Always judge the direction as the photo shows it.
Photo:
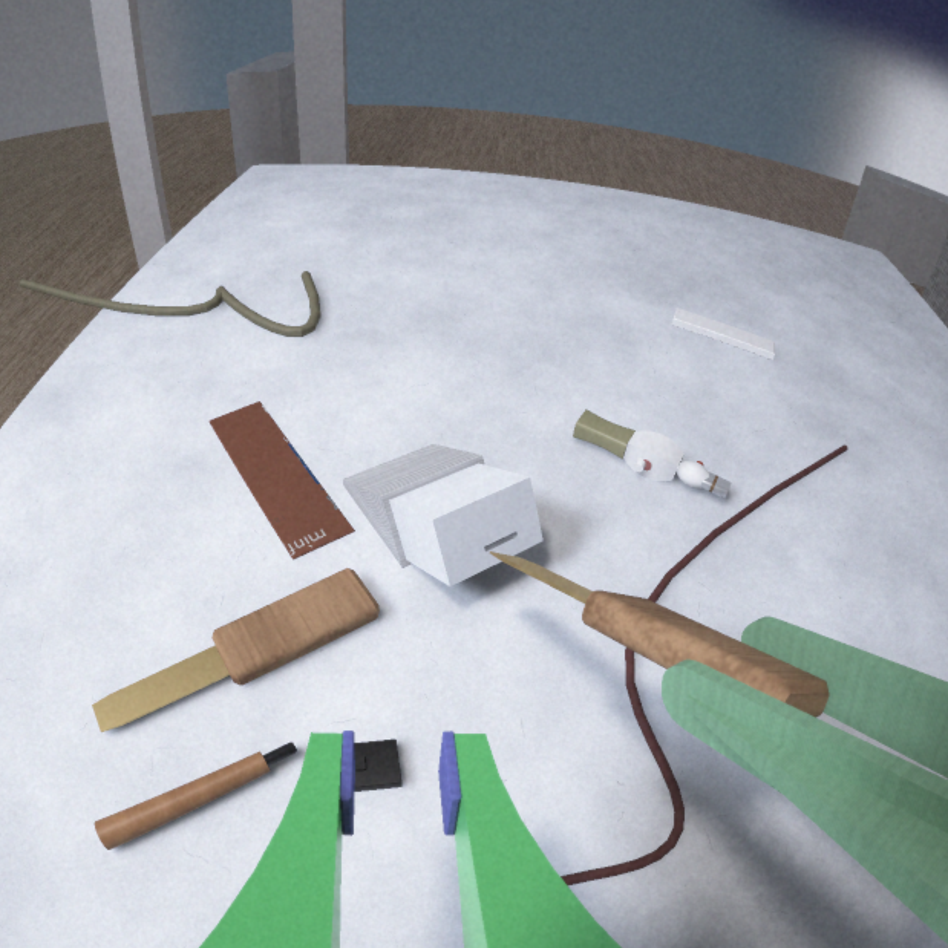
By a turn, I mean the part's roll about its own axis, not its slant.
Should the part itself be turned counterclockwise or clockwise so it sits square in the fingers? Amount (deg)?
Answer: counterclockwise, 25 deg
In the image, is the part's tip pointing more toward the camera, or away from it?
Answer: away
